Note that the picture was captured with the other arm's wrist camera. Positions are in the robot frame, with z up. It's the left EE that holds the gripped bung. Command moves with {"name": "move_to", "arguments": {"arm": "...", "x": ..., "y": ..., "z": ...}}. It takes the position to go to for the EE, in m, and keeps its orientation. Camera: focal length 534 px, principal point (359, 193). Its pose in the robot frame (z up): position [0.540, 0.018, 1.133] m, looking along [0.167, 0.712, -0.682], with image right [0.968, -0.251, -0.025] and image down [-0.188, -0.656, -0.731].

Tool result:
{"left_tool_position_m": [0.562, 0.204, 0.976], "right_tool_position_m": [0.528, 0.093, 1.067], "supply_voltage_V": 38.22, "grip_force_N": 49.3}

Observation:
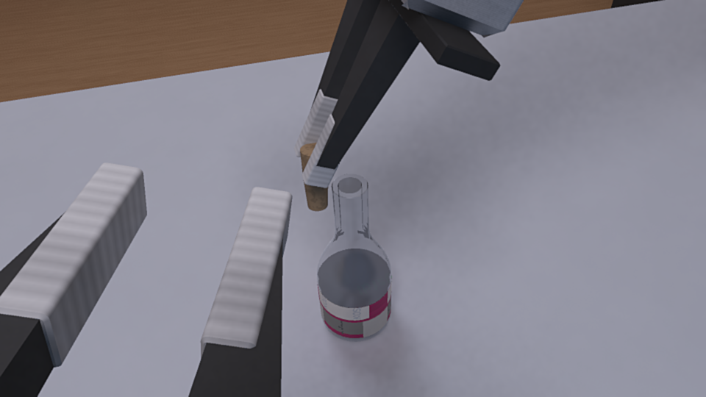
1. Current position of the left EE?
[0.562, 0.204, 0.976]
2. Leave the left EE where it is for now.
{"name": "move_to", "arguments": {"arm": "left", "x": 0.562, "y": 0.204, "z": 0.976}}
